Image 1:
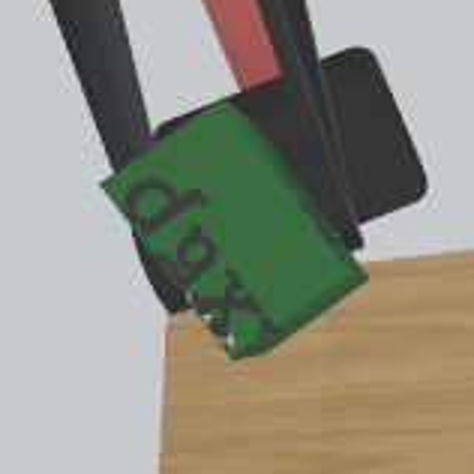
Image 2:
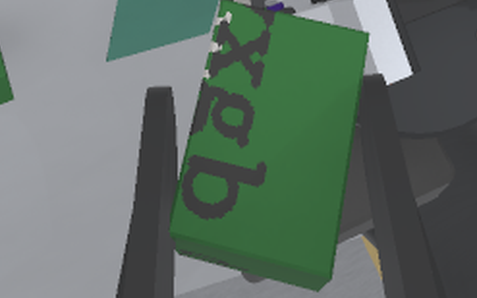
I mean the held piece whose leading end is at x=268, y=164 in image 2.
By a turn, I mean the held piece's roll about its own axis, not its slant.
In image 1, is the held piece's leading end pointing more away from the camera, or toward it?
Toward
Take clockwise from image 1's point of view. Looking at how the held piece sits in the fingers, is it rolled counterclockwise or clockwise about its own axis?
Counterclockwise
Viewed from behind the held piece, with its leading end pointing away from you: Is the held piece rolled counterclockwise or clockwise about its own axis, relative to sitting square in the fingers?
Clockwise
